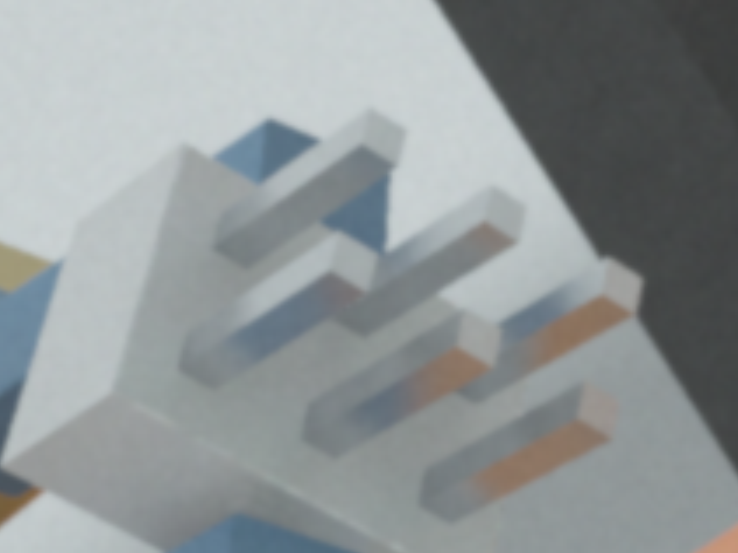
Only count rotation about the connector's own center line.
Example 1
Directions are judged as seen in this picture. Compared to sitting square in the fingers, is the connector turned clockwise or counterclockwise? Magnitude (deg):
10° clockwise
